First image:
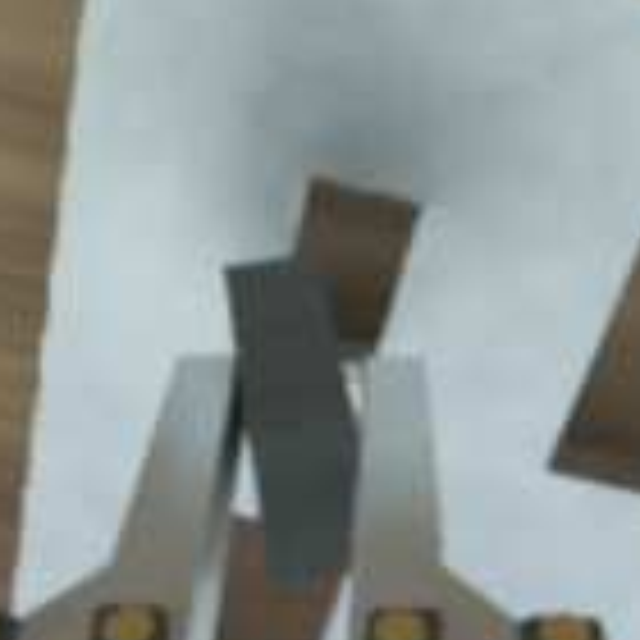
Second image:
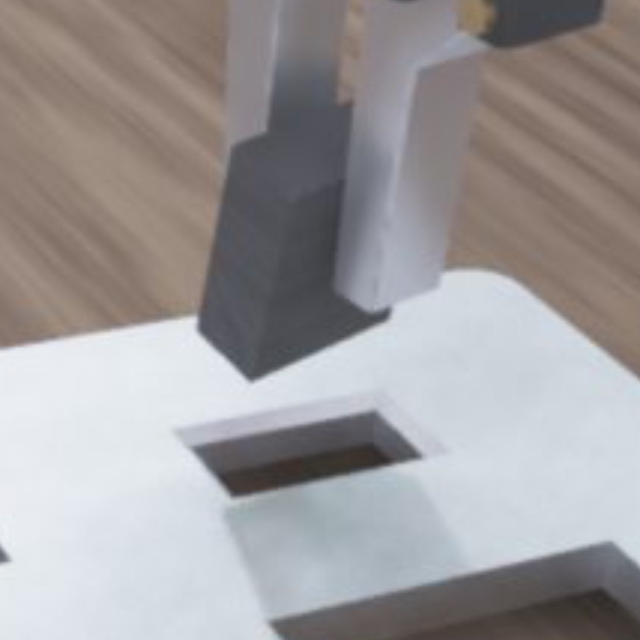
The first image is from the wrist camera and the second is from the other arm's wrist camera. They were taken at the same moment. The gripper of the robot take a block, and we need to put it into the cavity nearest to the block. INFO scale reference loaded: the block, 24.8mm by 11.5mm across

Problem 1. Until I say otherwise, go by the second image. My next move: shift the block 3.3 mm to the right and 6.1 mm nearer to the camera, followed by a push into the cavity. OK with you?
No. Tilt the block's tail end 8° to the left and 14° further from the camera, pivoting on its leading end. Turn it 16° clockwise, as seen from its tail end. Then make that move, and slide it straight in.

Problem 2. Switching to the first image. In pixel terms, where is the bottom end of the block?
[277, 334]

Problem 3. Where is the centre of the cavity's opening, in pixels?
[342, 285]

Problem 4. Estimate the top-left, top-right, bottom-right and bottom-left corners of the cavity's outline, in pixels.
[308, 185], [423, 214], [373, 377], [267, 351]

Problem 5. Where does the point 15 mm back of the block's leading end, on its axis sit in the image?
[293, 416]

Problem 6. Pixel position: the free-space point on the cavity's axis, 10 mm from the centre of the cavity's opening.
[333, 330]

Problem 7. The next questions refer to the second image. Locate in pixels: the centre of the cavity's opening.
[310, 441]

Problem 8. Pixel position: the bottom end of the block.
[293, 325]

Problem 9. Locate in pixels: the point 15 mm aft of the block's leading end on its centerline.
[315, 236]

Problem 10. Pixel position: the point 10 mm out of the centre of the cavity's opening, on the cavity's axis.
[315, 374]

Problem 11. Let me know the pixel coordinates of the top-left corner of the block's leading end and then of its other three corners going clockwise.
[195, 330], [334, 270], [389, 320], [250, 384]

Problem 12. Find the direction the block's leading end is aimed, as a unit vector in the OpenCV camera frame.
[-0.17, 0.59, 0.79]

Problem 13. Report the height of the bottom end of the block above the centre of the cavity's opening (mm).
13.7

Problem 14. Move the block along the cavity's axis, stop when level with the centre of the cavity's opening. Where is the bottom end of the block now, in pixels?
[287, 417]

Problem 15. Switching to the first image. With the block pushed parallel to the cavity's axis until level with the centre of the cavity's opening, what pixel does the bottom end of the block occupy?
[292, 273]
